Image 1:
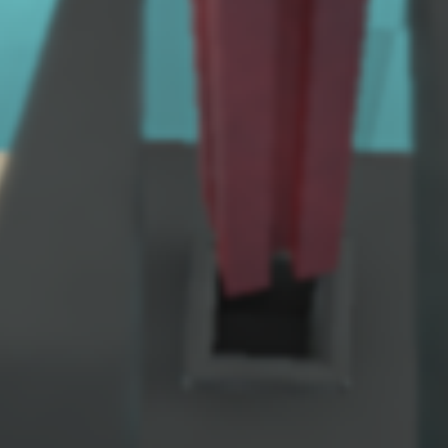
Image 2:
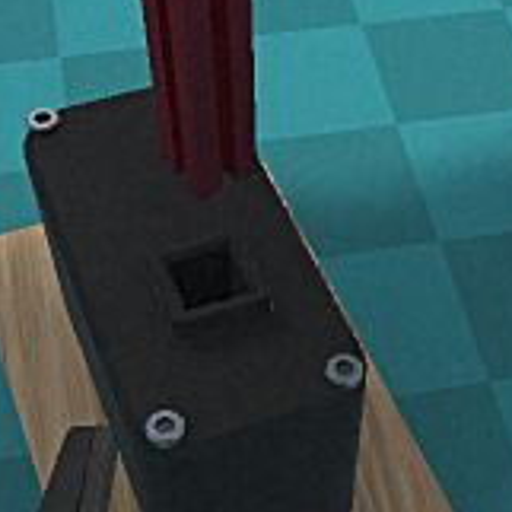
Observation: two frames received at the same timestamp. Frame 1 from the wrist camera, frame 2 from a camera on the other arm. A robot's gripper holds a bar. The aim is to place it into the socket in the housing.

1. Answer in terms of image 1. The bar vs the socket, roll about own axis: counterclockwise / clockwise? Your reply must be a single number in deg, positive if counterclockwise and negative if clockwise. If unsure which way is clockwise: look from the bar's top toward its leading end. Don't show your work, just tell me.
16
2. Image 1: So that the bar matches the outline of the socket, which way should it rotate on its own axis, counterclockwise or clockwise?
Clockwise
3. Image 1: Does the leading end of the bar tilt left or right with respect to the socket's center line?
Right
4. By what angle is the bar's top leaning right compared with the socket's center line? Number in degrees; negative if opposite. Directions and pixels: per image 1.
-2
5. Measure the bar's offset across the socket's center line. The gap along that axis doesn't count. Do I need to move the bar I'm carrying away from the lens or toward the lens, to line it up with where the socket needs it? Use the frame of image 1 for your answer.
I need to move it away from the lens.
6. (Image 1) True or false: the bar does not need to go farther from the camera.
False
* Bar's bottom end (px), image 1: (268, 232)
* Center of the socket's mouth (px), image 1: (268, 304)
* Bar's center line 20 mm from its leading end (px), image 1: (271, 136)
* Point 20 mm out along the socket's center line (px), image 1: (278, 233)
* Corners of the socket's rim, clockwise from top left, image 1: (217, 251), (324, 256), (321, 357), (210, 352)
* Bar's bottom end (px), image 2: (210, 165)
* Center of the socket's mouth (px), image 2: (207, 273)
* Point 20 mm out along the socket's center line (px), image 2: (199, 185)
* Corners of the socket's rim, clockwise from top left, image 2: (165, 259), (227, 241), (250, 288), (186, 307)
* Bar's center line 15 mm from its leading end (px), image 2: (203, 85)
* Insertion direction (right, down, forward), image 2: [-0.03, 0.54, 0.84]
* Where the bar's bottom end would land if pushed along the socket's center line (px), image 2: (219, 275)
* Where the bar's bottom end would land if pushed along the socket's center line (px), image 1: (257, 318)
